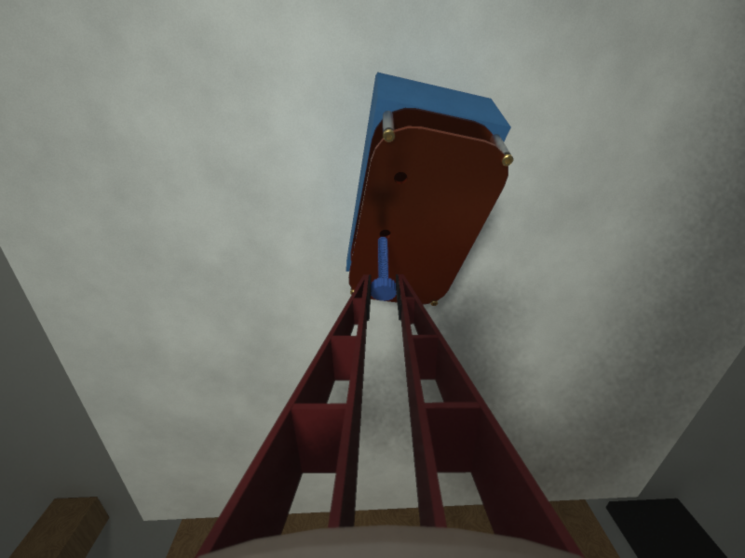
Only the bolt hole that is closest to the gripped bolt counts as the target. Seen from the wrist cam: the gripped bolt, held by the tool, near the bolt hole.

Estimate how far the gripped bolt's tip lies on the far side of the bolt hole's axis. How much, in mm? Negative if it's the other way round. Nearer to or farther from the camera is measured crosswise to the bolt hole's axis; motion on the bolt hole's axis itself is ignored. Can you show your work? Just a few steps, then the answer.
Tip at [382, 240], bolt hole at [385, 234]
Gap along the axis ≈ 6.6 mm
Pushed straight in, it lands at [382, 232]
Its miss has a component of 1.8 px closer to the camera
Scale that way ≈ 1.44 px/mm
Offset = 1.8 / 1.44 = 1.2 mm
=> -1.2
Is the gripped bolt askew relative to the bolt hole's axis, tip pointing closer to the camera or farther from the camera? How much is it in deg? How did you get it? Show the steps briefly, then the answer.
If it were straight, the gripped bolt would be seen about 39° from end-on
It's seen about 43° from end-on
Its tail end leans 43 - 39 = 4° farther from the camera, so its tip points closer to the camera
=> closer, 4°
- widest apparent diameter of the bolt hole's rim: 12 px
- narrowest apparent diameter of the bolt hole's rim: 9 px
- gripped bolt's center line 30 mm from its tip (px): [383, 283]
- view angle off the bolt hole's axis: 38°
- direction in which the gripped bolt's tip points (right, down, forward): [0.00, -0.78, 0.63]
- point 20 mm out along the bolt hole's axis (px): [385, 258]
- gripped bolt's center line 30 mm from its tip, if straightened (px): [383, 280]
